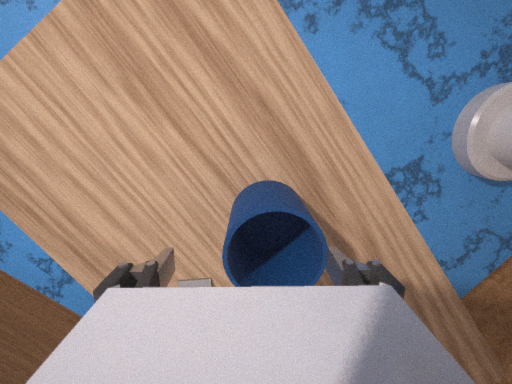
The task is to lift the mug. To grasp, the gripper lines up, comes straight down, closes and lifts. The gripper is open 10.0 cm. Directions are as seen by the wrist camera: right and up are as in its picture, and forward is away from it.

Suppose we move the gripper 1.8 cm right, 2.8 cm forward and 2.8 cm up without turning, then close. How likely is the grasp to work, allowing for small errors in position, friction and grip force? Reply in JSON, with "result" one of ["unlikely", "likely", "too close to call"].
{"result": "too close to call"}
